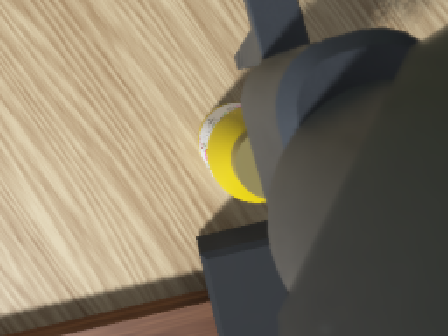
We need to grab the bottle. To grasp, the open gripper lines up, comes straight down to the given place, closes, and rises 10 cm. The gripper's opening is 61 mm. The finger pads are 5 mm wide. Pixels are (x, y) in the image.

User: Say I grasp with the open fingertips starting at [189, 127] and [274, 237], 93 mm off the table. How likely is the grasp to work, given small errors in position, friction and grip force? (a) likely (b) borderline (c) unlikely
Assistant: c
